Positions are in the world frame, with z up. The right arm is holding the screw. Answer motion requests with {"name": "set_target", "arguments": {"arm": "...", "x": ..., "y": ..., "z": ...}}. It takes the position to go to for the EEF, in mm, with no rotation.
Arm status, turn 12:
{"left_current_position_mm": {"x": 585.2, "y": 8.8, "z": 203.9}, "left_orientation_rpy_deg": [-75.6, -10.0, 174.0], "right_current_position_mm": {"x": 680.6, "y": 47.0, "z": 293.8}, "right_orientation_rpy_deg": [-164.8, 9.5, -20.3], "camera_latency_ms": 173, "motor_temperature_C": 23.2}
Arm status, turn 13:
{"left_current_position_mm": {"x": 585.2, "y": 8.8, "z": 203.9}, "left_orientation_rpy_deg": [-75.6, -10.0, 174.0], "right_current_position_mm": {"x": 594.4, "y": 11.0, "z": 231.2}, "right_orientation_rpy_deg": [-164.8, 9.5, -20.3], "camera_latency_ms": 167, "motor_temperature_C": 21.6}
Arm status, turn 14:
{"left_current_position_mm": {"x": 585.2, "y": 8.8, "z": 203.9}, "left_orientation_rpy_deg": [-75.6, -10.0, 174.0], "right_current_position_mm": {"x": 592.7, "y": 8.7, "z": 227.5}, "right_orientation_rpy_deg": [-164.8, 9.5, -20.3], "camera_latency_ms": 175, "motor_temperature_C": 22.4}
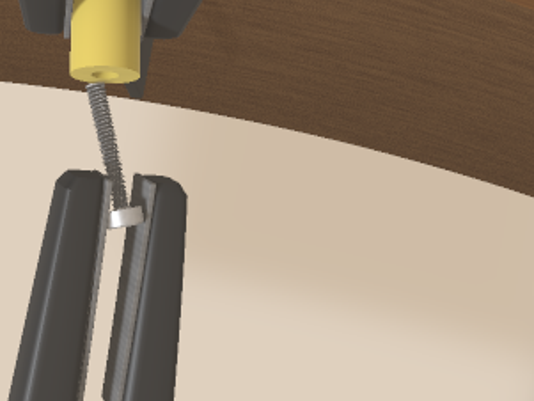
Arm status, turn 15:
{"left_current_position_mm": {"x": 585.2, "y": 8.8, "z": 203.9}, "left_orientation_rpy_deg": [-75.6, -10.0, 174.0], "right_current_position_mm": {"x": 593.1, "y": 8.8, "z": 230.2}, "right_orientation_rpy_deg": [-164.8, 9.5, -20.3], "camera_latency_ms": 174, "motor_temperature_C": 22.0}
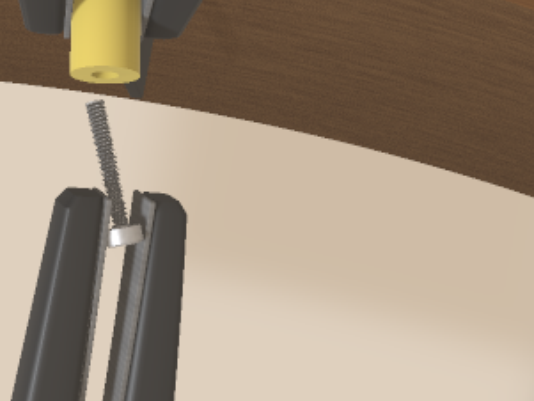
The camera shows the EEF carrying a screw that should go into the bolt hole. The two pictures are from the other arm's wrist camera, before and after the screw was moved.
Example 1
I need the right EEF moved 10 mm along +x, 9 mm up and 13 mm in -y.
{"name": "set_target", "arguments": {"arm": "right", "x": 603.1, "y": -4.2, "z": 239.2}}

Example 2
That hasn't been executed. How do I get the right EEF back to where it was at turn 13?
{"name": "set_target", "arguments": {"arm": "right", "x": 594.4, "y": 11.0, "z": 231.2}}

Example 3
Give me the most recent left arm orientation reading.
[-75.6, -10.0, 174.0]
